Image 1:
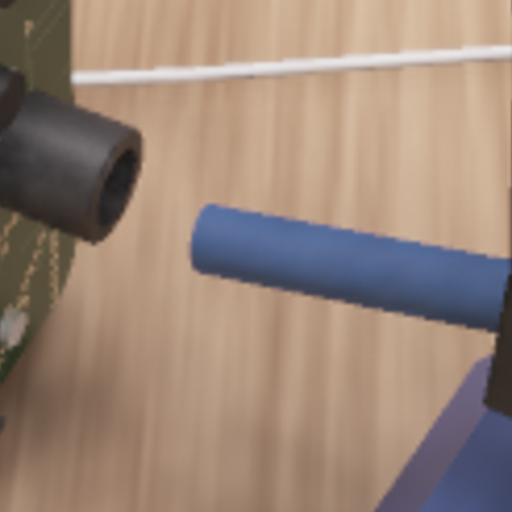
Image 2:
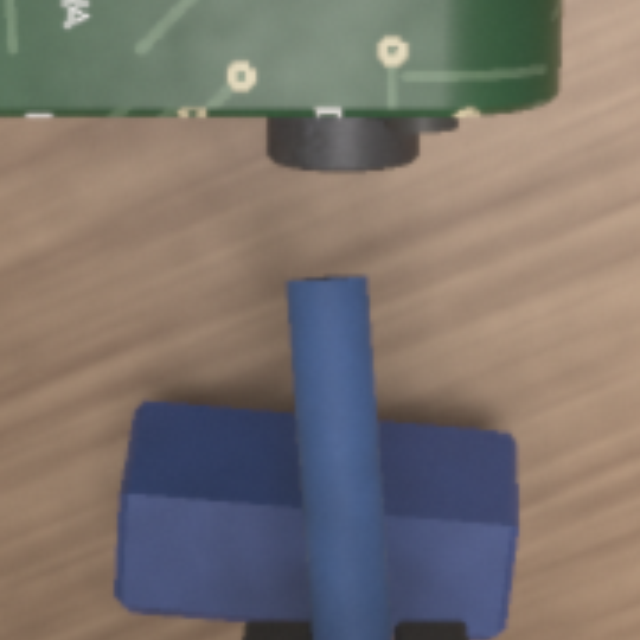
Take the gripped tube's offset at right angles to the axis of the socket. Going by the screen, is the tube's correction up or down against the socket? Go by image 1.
The correction is up on the screen.

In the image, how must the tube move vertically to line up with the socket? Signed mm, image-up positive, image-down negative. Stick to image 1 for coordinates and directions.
+1.8 mm

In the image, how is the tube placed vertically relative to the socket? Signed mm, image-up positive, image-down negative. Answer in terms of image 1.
-1.8 mm

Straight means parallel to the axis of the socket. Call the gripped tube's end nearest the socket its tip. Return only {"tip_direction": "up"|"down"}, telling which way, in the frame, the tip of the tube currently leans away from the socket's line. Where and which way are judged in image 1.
{"tip_direction": "down"}

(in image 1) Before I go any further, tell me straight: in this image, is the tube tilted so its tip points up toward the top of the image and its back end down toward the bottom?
No

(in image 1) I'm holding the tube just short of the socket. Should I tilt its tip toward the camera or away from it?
Toward the camera.

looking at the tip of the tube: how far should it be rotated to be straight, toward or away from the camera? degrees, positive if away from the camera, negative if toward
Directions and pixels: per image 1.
-7°

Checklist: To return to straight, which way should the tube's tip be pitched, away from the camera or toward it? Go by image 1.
The tip should be pitched 7° toward the camera.
